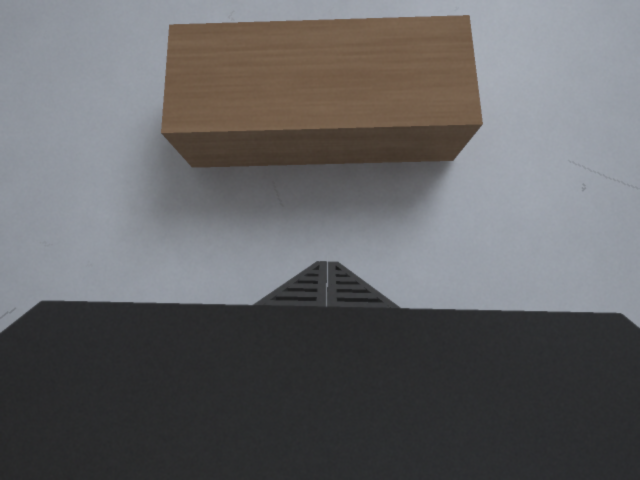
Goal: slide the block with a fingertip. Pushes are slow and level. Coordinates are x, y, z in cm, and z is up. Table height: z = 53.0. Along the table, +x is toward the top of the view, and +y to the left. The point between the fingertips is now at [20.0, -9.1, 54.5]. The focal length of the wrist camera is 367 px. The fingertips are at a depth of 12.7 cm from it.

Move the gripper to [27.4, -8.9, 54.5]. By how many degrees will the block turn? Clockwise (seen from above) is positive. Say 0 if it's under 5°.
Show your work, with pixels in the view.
The push goes from [327, 281] to [321, 92].
In the view, it goes mostly up.
The center of mass is at [320, 97].
The push's line passes through the center of mass.
Pushing up, through the center of mass, slides it with almost no turn.
Answer: 0
